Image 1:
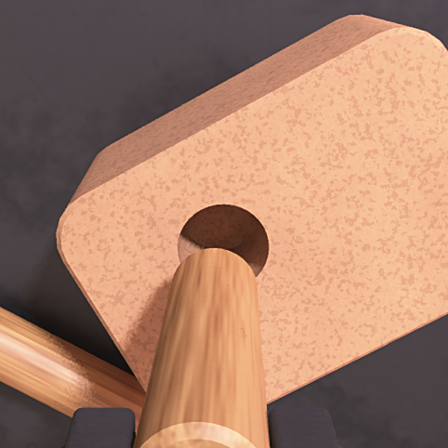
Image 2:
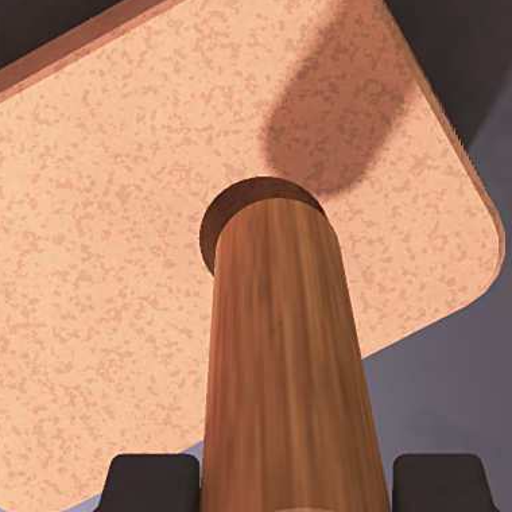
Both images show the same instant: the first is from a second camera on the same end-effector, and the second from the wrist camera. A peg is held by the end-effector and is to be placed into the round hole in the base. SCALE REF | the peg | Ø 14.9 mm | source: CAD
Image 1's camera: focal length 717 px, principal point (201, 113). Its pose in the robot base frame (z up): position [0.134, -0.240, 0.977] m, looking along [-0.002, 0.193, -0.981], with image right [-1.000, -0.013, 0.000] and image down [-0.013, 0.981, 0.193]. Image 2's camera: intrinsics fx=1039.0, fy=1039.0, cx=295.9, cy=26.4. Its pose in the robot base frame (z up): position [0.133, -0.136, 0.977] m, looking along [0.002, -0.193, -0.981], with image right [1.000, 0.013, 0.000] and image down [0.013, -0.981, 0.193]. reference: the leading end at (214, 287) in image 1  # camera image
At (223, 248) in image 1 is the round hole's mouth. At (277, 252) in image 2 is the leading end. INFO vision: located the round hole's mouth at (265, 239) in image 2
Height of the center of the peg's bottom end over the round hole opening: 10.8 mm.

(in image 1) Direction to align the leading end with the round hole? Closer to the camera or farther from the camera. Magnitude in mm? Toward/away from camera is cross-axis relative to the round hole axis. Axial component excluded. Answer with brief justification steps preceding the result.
Image 1: leading end at (214, 287), round hole at (223, 248)
Image 2: leading end at (277, 252), round hole at (265, 239)
Let g be the gap along the axis, d the offset away from image 1's camera, and s the offset to the right in image 1
s ≈ -2.0 mm
In image 1 it looks 6.6 mm out along the axis: 0.37 g + 0.93 d + 0.02 s = 6.6
In image 2 it looks 1.4 mm out along the axis: 0.39 g - 0.91 d + 0.13 s = 1.4
Solving: g = 10.8 mm, d = 2.8 mm
Answer: Closer, 2.8 mm

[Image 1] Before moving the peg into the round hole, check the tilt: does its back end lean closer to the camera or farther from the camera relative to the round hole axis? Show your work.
If it were straight, the peg would be seen about 25° from end-on
It's seen about 22° from end-on
Its back end leans 25 - 22 = 3° closer to the camera, so its leading end points farther from the camera
Answer: Closer

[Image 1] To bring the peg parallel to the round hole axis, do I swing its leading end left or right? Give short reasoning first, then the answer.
Leading end at (214, 287)
30 mm back along its center line: (207, 372)
If it were straight, that would be at (218, 383)
The difference has a component of 9.7 px left
At about 7.49 px/mm, that's 9.7 / 7.49 = 1.3 mm
Its back end leans asin(1.3 / 30) = 2° that way, so its leading end points right
Answer: Left

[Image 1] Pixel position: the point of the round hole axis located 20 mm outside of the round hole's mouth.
(226, 294)

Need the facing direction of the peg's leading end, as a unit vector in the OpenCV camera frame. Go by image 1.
[0.05, -0.14, 0.99]

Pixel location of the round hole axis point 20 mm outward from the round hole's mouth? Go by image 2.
(259, 309)

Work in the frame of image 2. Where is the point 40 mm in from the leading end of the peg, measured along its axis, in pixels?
(291, 471)

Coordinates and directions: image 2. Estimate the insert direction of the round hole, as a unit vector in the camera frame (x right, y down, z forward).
[0.00, -0.19, 0.98]

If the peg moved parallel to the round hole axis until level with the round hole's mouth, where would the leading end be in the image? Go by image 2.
(279, 218)

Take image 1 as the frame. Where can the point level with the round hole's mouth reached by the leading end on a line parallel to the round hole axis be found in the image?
(213, 262)

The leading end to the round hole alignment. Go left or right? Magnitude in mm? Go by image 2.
Left, 1.7 mm
